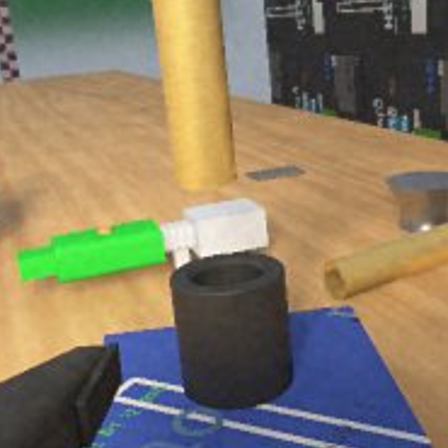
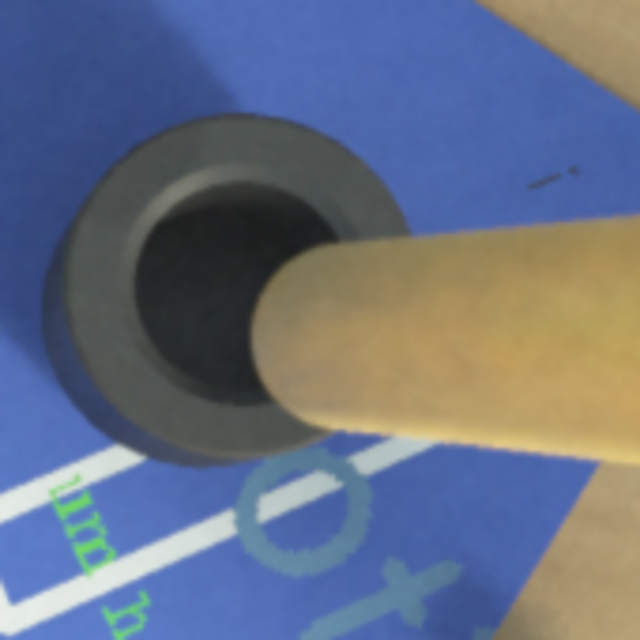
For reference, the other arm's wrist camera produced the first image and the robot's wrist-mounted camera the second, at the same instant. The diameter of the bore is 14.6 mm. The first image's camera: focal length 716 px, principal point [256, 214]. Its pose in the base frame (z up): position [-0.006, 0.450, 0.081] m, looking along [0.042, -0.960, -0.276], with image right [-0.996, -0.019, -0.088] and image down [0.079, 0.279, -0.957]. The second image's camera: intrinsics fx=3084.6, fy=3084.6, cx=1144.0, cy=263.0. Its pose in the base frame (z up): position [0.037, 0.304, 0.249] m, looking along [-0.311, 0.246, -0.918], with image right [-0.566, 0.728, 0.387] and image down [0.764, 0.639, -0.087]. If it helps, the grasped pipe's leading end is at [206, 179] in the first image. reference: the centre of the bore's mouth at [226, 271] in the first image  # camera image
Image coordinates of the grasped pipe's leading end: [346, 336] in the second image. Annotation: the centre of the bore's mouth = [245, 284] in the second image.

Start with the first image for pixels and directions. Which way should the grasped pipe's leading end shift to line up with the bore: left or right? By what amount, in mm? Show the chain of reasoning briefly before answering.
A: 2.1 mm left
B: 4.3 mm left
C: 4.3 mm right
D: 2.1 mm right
Tip at [206, 179], bore at [226, 271]
Gap along the axis ≈ 21.0 mm
Pushed straight in, it lands at [217, 282]
Its miss has a component of 10.4 px left
Scale that way ≈ 4.97 px/mm
Offset = 10.4 / 4.97 = 2.1 mm
Answer: D
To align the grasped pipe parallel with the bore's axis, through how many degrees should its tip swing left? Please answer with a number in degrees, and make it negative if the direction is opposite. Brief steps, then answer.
Tip at [206, 179]
20 mm back along its center line: [194, 74]
If it were straight, that would be at [194, 72]
The difference has a component of 0.1 px left
At about 5.56 px/mm, that's 0.1 / 5.56 = 0.0 mm
Its rear end leans asin(0.0 / 20) = 0° that way
Answer: 0
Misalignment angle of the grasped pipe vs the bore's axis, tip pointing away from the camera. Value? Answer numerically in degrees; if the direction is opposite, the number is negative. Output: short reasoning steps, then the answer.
If it were straight, the grasped pipe would be seen about 77° from end-on
It's seen about 70° from end-on
Its rear end leans 77 - 70 = 7° towards the camera, so its tip points away from the camera
Answer: 7
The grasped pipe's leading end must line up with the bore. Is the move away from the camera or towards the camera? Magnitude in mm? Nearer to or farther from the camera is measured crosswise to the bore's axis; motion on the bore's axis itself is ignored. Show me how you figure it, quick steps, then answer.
Tip at [206, 179], bore at [226, 271]
Gap along the axis ≈ 21.0 mm
Pushed straight in, it lands at [217, 282]
Its miss has a component of 10.2 px towards the camera
Scale that way ≈ 1.76 px/mm
Offset = 10.2 / 1.76 = 5.8 mm
Answer: 5.8 mm away
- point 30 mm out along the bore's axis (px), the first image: [211, 126]
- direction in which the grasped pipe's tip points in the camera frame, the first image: [0.08, 0.92, 0.39]
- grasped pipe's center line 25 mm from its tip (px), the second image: [458, 337]
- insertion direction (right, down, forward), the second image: [-0.39, 0.09, 0.92]
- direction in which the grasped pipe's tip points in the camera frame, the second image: [-0.48, 0.02, 0.88]
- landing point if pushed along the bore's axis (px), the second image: [300, 356]
